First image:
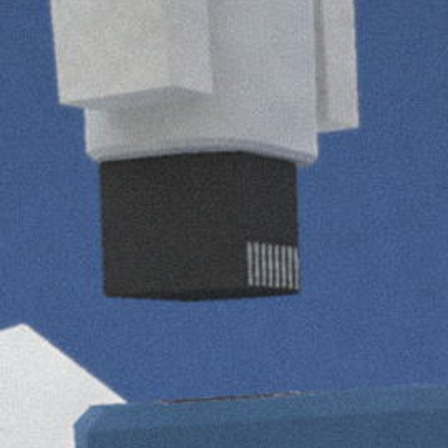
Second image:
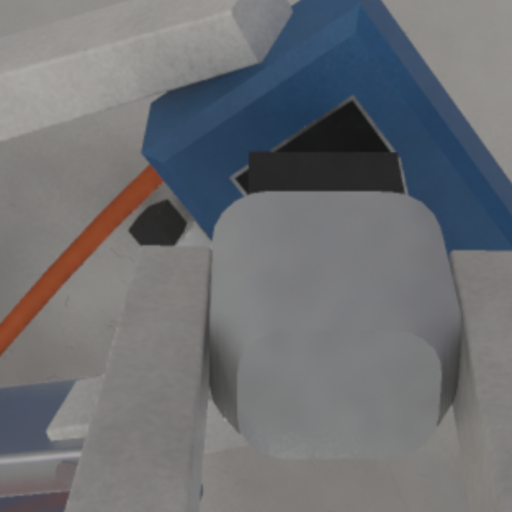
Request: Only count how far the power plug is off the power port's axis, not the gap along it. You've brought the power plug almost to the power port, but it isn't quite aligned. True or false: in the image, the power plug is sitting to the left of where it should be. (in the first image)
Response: True
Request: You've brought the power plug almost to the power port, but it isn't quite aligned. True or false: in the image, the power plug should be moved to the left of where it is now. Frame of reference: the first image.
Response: False
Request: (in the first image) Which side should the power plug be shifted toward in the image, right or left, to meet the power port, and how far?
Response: Right, 1.8 mm
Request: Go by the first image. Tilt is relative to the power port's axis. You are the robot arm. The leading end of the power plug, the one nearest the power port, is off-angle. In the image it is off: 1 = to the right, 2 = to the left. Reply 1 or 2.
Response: 2
